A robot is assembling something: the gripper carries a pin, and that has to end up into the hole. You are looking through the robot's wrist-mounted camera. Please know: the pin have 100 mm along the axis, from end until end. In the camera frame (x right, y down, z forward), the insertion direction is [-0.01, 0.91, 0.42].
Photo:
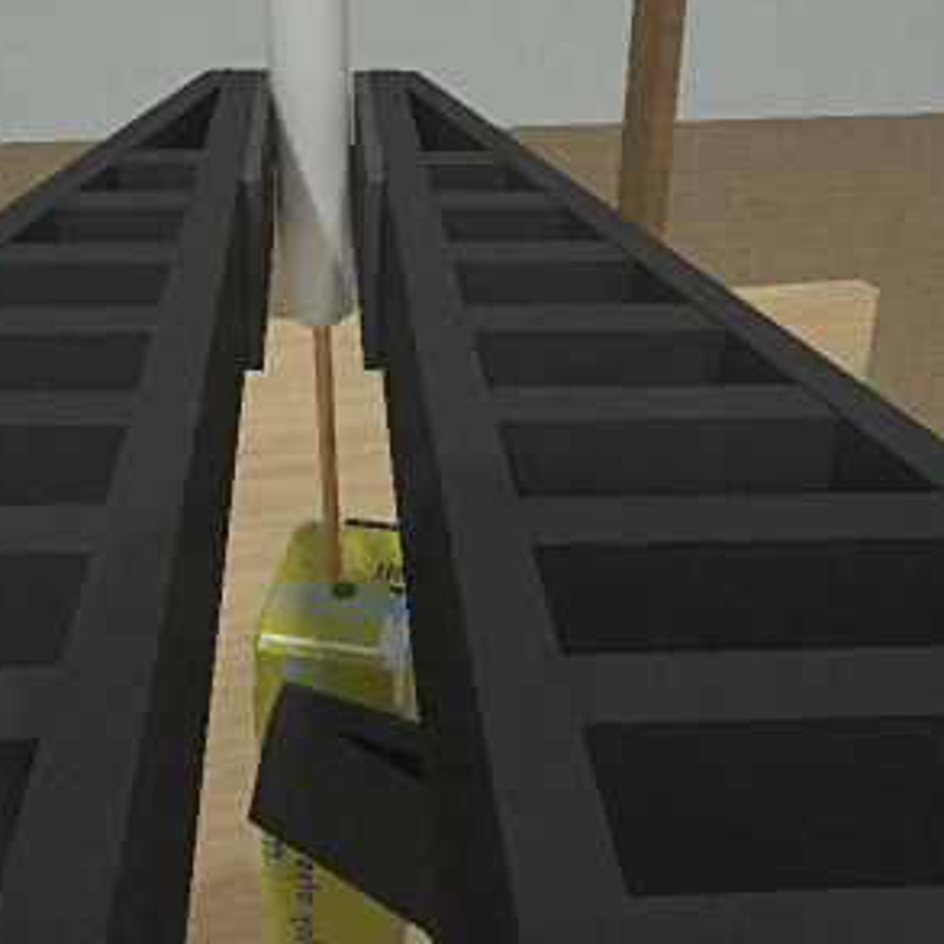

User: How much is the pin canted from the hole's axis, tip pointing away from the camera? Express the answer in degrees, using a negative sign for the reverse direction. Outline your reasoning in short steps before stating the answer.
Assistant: If it were straight, the pin would be seen about 49° from end-on
It's seen about 46° from end-on
Its rear end leans 49 - 46 = 3° toward the camera, so its tip points away from the camera
=> 3
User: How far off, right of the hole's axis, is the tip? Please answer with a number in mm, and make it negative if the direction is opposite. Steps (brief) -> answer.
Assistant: Tip at (334, 585), hole at (343, 589)
Gap along the axis ≈ 0.2 mm
Pushed straight in, it lands at (334, 586)
Its miss has a component of 9.2 px left
Scale that way ≈ 8.24 px/mm
Offset = 9.2 / 8.24 = 1.1 mm
=> -1.1
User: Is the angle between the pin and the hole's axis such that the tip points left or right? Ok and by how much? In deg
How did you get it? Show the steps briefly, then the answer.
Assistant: Tip at (334, 585)
50 mm back along its center line: (316, 216)
If it were straight, that would be at (330, 206)
The difference has a component of 13.5 px left
At about 9.73 px/mm, that's 13.5 / 9.73 = 1.4 mm
Its rear end leans asin(1.4 / 50) = 2° that way, so its tip points right
=> 2 deg right
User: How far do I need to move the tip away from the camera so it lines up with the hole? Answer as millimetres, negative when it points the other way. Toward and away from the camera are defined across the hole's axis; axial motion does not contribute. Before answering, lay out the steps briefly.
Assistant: Tip at (334, 585), hole at (343, 589)
Gap along the axis ≈ 0.2 mm
Pushed straight in, it lands at (334, 586)
Its miss has a component of 2.5 px away from the camera
Scale that way ≈ 5.58 px/mm
Offset = 2.5 / 5.58 = 0.4 mm
=> -0.4
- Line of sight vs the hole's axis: 49 deg
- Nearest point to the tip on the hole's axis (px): (343, 588)
